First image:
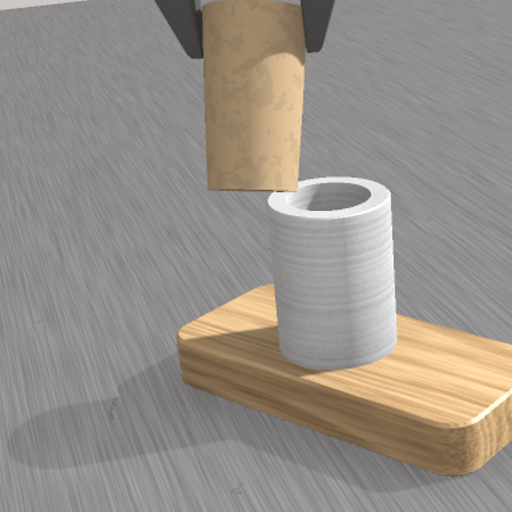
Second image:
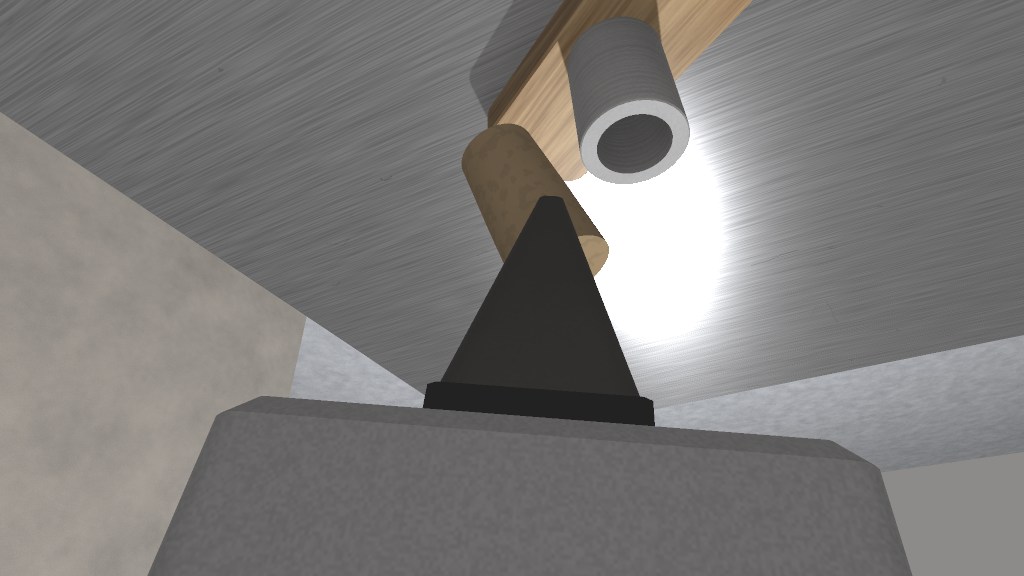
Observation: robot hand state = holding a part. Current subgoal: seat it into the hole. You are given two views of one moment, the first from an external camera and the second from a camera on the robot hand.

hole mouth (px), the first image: (328,196)
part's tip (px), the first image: (252,190)
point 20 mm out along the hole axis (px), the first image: (323,119)
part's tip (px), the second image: (497,155)
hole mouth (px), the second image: (634,145)
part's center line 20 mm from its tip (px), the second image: (528,210)
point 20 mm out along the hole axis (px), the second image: (646,194)
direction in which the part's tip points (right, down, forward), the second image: [-0.39, -0.77, 0.50]
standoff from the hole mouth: 15.7 mm
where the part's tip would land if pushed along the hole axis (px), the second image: (496,116)
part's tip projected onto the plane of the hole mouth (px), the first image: (259,256)
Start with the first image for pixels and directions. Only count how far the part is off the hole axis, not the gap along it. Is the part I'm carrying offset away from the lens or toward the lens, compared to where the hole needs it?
It's offset toward the lens.
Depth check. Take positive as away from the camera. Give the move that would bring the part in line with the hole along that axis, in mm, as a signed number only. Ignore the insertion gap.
+37.5
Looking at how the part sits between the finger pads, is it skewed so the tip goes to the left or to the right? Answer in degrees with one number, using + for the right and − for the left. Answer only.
-3
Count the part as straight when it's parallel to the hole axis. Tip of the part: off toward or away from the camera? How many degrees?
Toward, 20°
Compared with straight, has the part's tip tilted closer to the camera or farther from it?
Closer to the camera.
